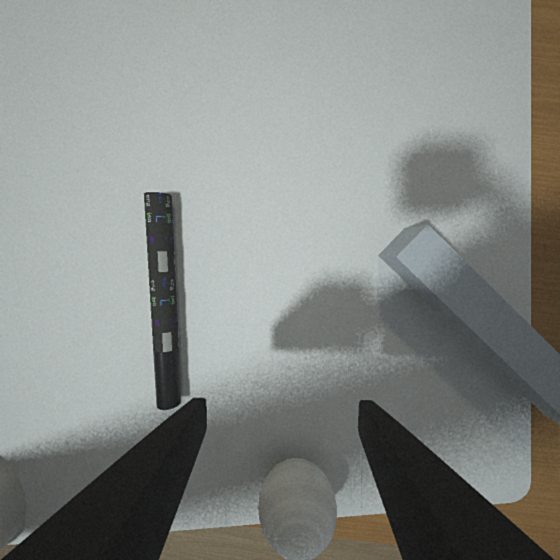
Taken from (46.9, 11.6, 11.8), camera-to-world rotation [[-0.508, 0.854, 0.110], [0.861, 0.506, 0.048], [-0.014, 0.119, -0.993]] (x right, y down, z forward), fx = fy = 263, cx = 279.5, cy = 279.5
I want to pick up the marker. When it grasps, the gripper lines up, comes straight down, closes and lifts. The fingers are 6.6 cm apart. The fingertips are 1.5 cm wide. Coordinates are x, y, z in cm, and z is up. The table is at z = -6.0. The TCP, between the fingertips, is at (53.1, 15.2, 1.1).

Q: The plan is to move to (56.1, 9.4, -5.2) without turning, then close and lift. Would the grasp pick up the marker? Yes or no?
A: Yes
